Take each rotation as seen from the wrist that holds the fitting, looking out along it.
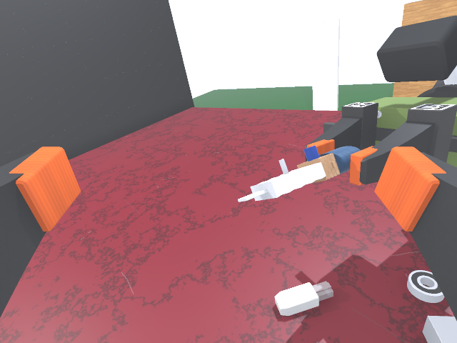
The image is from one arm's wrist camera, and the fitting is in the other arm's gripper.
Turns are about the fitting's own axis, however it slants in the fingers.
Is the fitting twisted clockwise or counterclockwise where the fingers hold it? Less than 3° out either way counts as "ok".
Clockwise
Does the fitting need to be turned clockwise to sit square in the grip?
No
